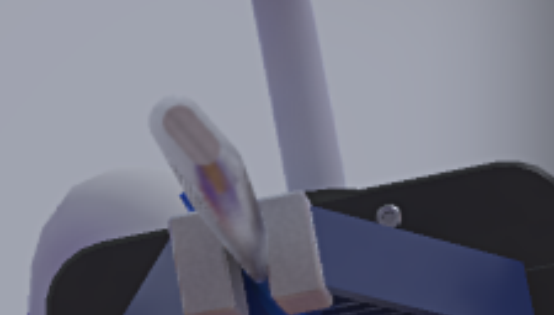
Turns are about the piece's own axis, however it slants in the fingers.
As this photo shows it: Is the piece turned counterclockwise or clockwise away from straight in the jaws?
Counterclockwise
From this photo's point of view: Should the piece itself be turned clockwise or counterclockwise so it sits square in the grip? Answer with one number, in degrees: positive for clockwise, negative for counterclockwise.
30
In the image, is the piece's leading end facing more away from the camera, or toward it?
Toward
